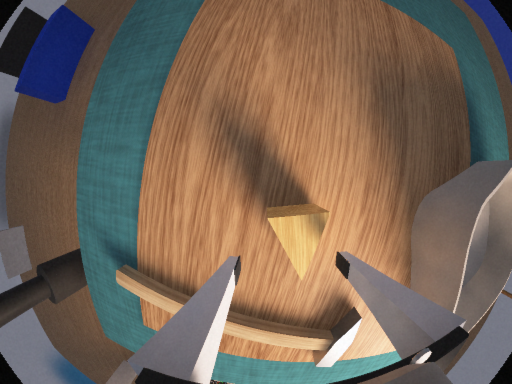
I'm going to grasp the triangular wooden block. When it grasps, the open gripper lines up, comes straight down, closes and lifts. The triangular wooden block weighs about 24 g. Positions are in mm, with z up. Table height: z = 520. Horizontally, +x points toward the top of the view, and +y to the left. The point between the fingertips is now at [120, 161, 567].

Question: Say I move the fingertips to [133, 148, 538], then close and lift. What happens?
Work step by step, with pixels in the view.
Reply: Open fingertips: [263, 231] and [340, 227]
Their height above the table: 18 mm
Way in: clear.
The fingers overlap it by 25 mm from their tips.
Width at the pads: 29 mm
Once gripped, the pads press on it about 25° from head-on.
Weight: about 24 g
Center of mass: [295, 230], 1 mm horizontally from the middle of where it's gripped
The pads can hold that.
Answer: It's held firmly, and lifts cleanly.

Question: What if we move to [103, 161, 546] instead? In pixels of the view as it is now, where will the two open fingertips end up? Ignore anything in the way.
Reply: [244, 270] and [323, 267]

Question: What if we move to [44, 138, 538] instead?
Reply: [271, 319] and [335, 313]

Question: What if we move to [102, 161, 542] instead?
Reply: [245, 269] and [322, 266]
